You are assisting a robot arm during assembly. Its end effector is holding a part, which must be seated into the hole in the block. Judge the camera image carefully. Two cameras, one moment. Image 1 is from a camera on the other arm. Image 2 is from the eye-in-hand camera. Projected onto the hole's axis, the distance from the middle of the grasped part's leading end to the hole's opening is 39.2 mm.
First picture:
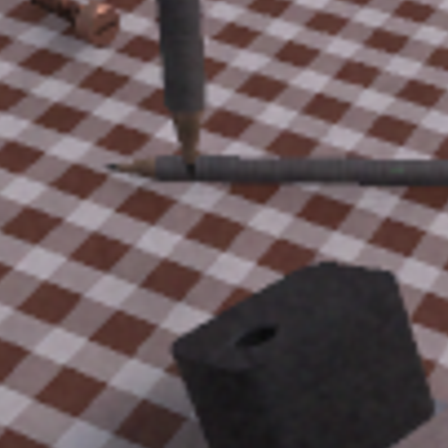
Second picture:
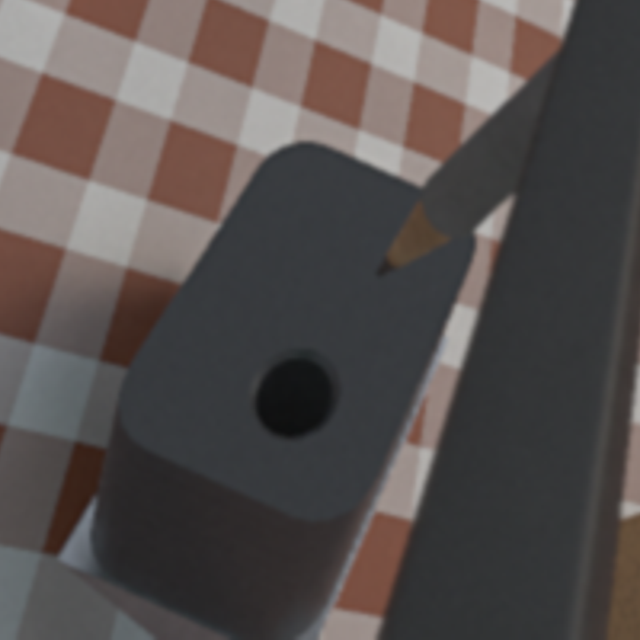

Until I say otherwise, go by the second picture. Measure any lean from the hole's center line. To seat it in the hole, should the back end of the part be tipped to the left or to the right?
left

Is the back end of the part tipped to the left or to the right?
right

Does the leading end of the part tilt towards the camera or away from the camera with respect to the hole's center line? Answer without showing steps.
Towards

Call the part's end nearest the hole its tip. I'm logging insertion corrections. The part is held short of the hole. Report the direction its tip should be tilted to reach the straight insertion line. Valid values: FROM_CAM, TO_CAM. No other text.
FROM_CAM

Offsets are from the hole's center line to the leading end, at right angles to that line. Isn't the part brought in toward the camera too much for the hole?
Yes

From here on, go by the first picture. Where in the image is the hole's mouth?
[254, 335]

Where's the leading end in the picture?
[191, 178]

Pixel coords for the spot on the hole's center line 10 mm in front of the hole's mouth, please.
[239, 294]

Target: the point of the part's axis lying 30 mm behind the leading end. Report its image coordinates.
[180, 33]

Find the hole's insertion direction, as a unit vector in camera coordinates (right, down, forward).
[0.29, 0.88, 0.38]

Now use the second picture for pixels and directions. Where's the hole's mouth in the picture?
[295, 393]

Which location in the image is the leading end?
[379, 273]

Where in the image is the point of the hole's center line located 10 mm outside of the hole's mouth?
[308, 352]

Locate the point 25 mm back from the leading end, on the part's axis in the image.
[495, 160]

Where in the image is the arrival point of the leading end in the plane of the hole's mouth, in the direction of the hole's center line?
[319, 446]

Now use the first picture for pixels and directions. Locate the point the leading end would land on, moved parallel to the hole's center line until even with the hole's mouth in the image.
[253, 349]

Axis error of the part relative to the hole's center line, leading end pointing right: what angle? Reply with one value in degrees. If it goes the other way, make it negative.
-14.3
